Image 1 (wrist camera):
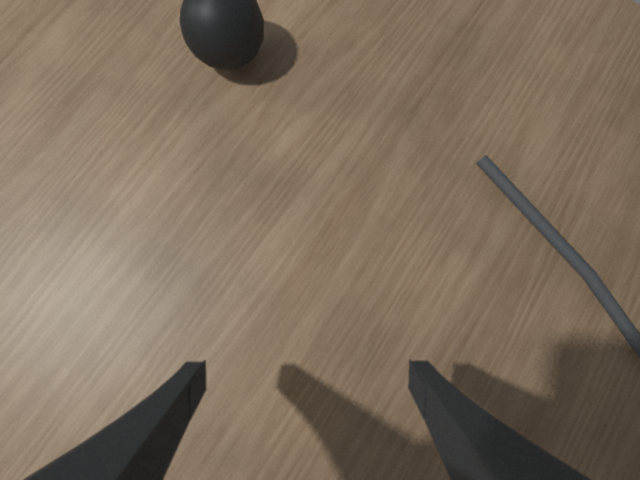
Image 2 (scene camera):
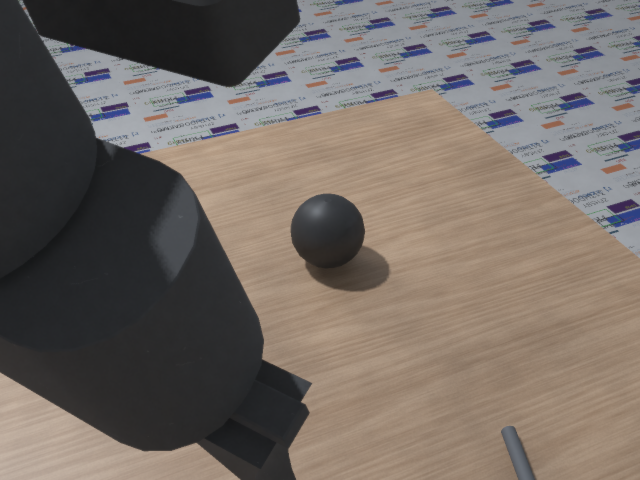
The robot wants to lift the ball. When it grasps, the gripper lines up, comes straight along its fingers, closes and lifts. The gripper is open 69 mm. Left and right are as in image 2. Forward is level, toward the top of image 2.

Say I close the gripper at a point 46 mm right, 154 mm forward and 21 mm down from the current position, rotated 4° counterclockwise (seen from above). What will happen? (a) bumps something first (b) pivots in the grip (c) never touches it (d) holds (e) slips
d
